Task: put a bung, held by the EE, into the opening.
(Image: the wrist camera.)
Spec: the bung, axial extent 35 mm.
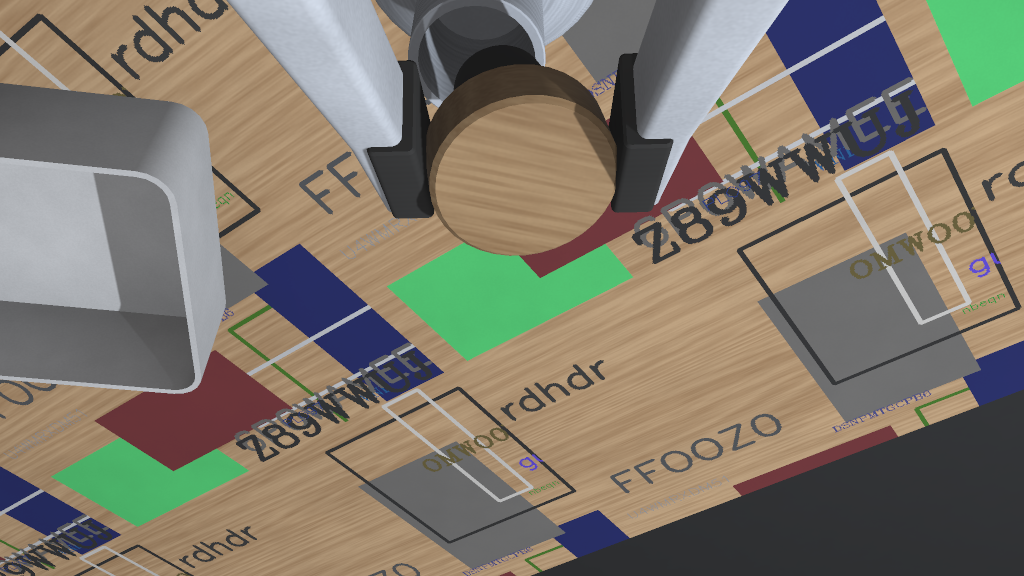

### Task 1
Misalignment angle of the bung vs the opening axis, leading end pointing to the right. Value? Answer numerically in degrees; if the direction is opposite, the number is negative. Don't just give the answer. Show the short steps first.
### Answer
Leading end at (499, 87)
30 mm back along its center line: (521, 167)
If it were straight, that would be at (498, 170)
The difference has a component of 23.3 px to the right
At about 5.41 px/mm, that's 23.3 / 5.41 = 4.3 mm
Its rear end leans asin(4.3 / 30) = 8° that way, so its leading end points to the left
Final answer: -8
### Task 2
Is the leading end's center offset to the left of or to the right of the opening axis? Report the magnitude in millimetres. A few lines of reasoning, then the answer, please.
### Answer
Leading end at (499, 87), opening at (476, 61)
Gap along the axis ≈ 9.4 mm
Pushed straight in, it lands at (500, 65)
Its miss has a component of 23.4 px to the right
Scale that way ≈ 4.64 px/mm
Offset = 23.4 / 4.64 = 5.0 mm
Final answer: right, 5.0 mm
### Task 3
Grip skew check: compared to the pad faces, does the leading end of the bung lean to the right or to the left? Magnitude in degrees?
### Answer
left, 8°
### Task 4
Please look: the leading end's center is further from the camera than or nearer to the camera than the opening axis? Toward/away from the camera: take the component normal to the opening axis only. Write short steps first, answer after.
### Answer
Leading end at (499, 87), opening at (476, 61)
Gap along the axis ≈ 9.4 mm
Pushed straight in, it lands at (500, 65)
Its miss has a component of 3.2 px further from the camera
Scale that way ≈ 4.18 px/mm
Offset = 3.2 / 4.18 = 0.8 mm
Final answer: further
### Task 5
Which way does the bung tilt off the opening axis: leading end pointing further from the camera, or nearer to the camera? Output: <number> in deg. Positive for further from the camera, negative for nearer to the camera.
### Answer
1
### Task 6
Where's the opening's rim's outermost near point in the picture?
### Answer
(478, 5)
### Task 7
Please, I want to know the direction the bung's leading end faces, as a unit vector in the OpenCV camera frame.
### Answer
[-0.15, -0.65, 0.74]
